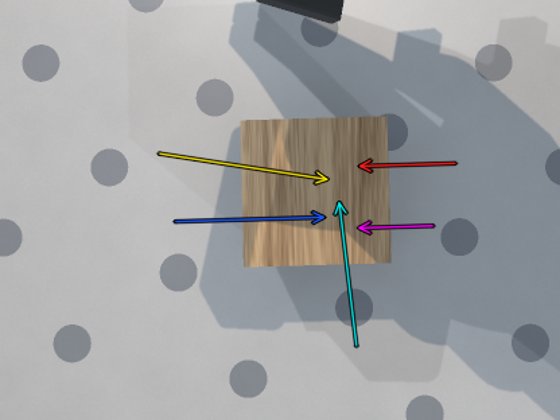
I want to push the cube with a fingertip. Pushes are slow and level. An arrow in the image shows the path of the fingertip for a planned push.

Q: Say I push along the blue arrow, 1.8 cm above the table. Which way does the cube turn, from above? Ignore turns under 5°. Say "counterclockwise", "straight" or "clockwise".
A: counterclockwise
